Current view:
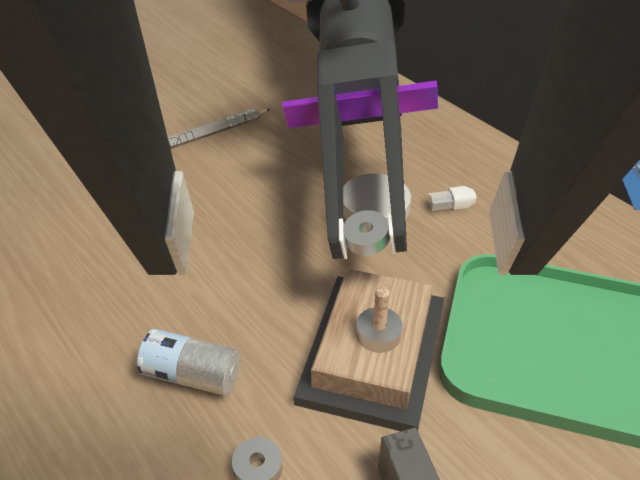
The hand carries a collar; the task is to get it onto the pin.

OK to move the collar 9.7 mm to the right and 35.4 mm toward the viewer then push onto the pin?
Not yet. Swing the collar's top 9 degrees to the right and 7 degrees away from the viewer, pivoting on its lower end. Then make that move, and guide it straight on.

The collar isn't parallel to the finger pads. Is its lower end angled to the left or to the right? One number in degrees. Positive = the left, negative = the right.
0
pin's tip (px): (382, 290)
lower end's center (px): (367, 238)
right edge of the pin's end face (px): (387, 291)
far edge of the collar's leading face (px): (368, 221)
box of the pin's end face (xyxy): [377, 286, 387, 294]
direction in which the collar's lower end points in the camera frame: [0.17, 0.64, 0.75]
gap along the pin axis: 2.5 mm
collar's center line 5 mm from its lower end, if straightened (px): (368, 231)
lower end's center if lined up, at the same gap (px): (382, 287)
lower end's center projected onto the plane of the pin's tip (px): (367, 241)
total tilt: 11 degrees
